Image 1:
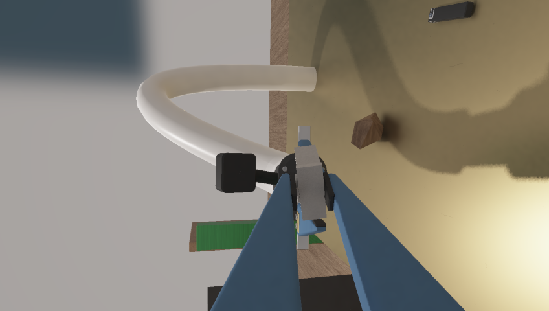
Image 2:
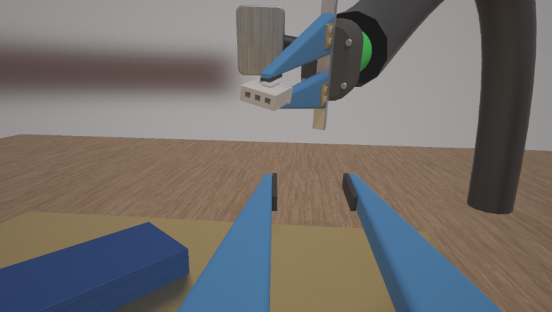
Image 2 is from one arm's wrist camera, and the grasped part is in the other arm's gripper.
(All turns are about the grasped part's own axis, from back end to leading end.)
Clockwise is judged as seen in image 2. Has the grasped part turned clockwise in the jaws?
Yes
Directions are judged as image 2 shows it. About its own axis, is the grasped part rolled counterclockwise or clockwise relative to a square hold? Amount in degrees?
Clockwise, 8°
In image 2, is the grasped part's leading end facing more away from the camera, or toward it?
Toward
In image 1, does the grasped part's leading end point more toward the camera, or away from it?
Away
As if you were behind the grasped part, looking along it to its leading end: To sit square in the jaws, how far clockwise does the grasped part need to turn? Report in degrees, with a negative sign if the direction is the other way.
8
